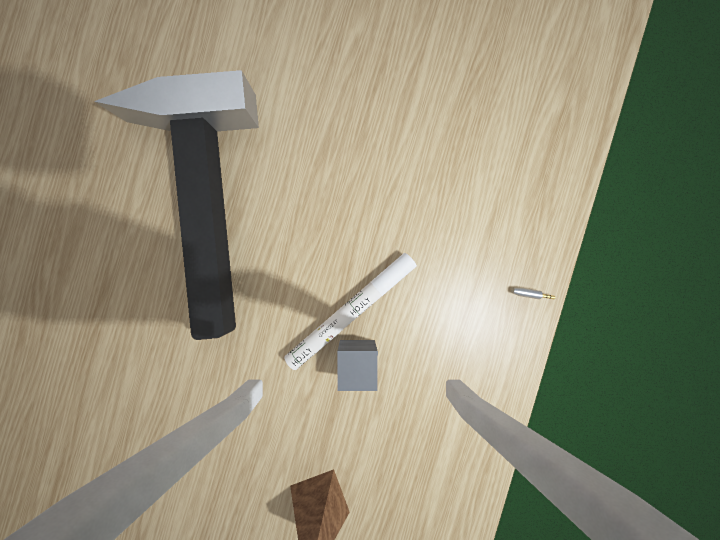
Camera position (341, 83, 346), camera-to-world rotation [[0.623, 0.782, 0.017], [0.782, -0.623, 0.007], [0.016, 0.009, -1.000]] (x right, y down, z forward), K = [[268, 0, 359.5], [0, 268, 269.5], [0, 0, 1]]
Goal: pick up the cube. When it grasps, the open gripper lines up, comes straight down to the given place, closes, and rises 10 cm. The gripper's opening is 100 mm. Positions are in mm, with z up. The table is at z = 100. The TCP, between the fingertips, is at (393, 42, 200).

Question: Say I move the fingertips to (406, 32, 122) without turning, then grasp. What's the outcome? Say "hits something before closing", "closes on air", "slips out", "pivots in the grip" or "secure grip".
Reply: secure grip

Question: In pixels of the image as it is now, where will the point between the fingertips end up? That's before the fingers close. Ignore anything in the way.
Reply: (356, 366)

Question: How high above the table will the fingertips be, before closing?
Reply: 22 mm
